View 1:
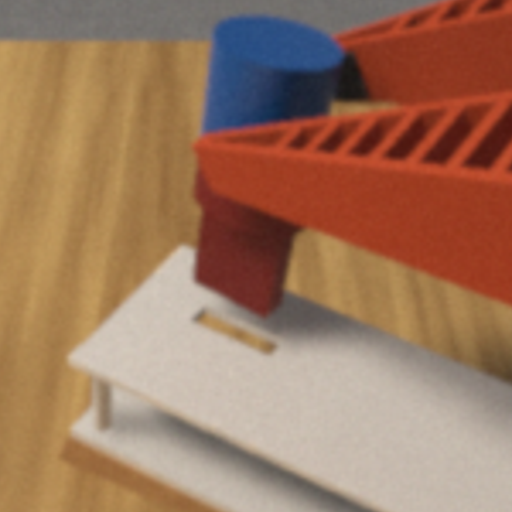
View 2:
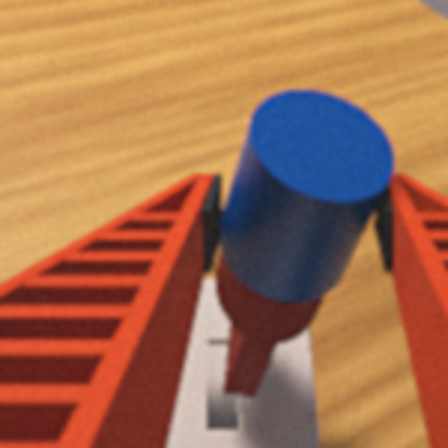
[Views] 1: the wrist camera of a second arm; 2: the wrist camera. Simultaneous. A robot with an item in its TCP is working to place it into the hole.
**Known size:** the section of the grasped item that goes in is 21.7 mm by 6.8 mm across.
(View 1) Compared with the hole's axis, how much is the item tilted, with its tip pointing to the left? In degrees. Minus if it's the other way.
+2
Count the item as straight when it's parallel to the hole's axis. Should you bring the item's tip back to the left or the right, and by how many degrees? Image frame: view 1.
The right, 2°
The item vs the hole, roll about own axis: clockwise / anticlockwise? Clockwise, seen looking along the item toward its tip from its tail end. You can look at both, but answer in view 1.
clockwise
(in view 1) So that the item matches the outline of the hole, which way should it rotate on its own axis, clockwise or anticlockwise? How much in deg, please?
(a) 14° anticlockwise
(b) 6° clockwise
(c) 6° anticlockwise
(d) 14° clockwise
c
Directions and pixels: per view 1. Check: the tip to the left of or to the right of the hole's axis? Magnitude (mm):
left, 1.2 mm
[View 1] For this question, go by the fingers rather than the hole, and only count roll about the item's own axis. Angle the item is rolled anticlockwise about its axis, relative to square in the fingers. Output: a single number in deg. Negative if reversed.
-1
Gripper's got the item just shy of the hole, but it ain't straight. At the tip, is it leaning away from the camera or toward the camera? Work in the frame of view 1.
Toward
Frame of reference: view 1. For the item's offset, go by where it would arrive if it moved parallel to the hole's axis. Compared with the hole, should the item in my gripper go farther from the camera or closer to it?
It should go closer to the camera.
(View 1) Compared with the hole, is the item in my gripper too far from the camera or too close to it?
It's too far from the camera.
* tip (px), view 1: [236, 294]
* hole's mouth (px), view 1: [237, 330]
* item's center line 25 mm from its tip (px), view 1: [251, 205]
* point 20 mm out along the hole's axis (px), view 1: [244, 266]
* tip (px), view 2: [241, 352]
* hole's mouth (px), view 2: [222, 382]
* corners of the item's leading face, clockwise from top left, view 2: [231, 310], [258, 315], [252, 398], [222, 393]
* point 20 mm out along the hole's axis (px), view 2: [232, 329]
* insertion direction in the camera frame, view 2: [-0.16, 0.77, 0.62]
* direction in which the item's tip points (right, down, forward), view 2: [-0.26, 0.76, 0.60]
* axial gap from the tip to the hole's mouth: 7.4 mm
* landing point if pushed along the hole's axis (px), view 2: [237, 370]
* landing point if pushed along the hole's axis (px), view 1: [233, 317]
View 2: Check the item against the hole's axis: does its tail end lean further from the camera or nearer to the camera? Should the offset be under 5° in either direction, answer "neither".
neither
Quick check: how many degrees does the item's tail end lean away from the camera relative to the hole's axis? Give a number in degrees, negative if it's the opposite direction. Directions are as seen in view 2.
+1
